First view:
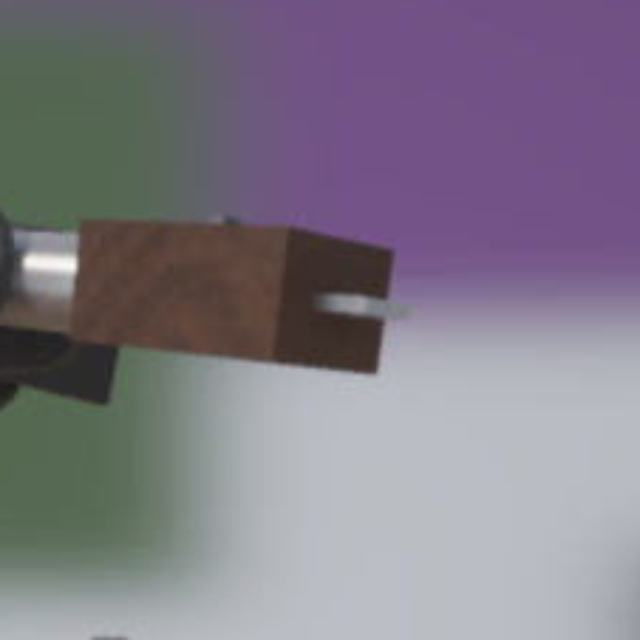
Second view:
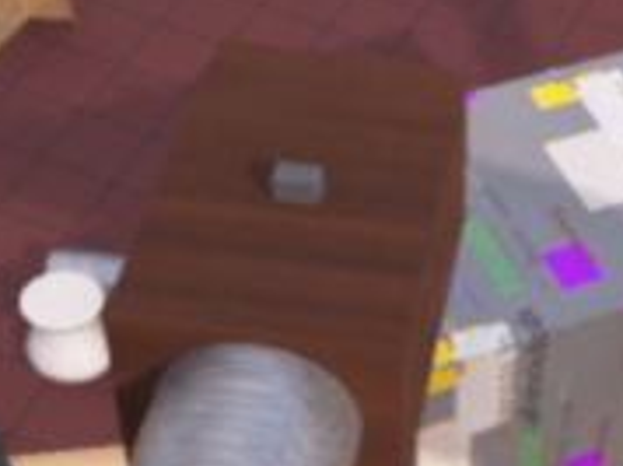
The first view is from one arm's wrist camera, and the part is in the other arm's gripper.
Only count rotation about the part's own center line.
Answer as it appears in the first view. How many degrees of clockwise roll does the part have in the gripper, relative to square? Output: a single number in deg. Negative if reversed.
-8
